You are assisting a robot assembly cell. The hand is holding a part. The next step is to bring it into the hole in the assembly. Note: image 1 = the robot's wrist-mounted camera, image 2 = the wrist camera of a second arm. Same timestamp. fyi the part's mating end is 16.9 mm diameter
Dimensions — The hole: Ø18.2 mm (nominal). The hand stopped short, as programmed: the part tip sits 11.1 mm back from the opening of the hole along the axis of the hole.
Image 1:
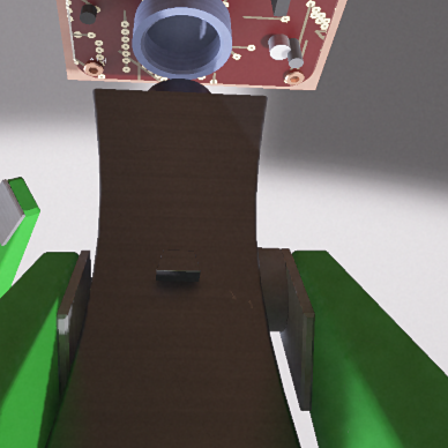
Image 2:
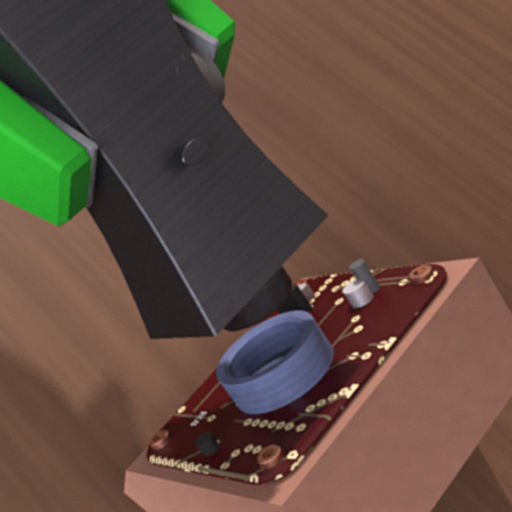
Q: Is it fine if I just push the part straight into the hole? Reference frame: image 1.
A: Not yet. Move the part 0.6 mm to the right and 7.3 mm nearer to the camera. Then push it straight in.
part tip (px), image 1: (178, 102)
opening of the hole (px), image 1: (182, 46)
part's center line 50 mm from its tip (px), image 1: (174, 334)
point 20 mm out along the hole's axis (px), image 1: (181, 112)
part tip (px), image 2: (257, 305)
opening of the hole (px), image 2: (263, 346)
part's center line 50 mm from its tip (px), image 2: (111, 95)
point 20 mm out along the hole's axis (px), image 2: (212, 272)
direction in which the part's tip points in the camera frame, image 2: [0.58, 0.76, 0.29]
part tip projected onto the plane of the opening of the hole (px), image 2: (285, 347)
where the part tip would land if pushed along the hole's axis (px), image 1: (179, 67)

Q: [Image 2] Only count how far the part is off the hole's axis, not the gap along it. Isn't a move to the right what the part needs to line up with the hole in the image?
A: No

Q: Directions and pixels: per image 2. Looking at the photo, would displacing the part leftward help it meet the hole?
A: Yes
